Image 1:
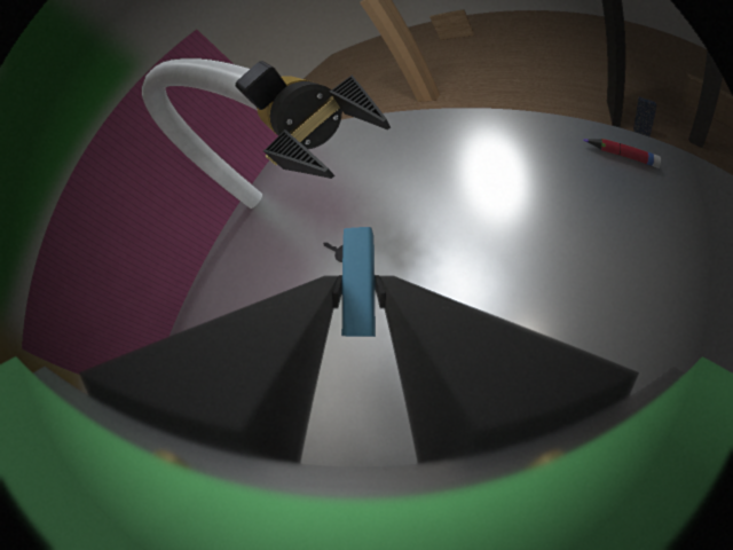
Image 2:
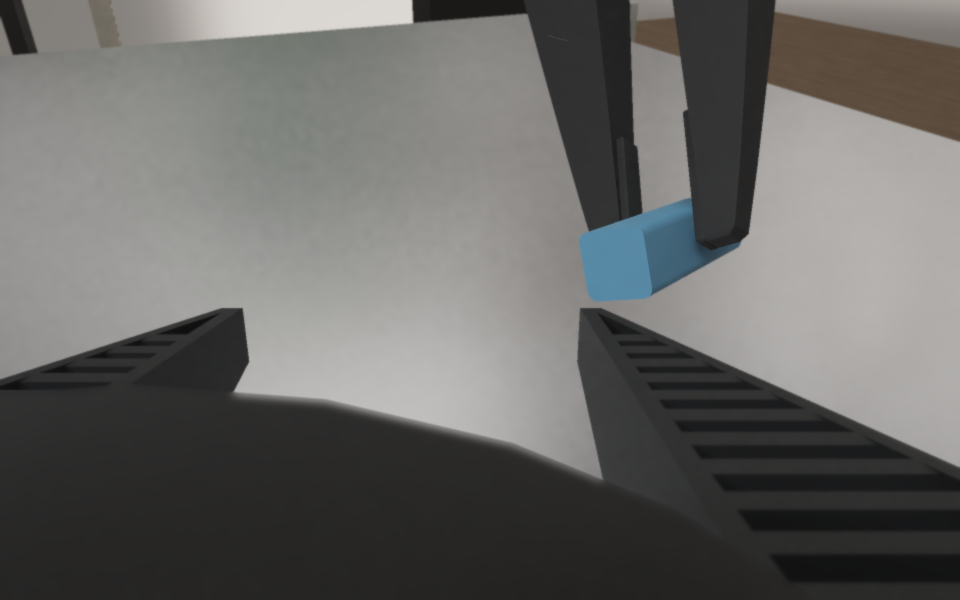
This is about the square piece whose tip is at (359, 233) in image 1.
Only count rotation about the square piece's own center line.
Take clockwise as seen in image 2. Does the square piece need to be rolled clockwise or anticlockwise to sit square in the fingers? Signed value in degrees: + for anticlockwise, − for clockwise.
9
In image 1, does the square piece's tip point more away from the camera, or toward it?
Away
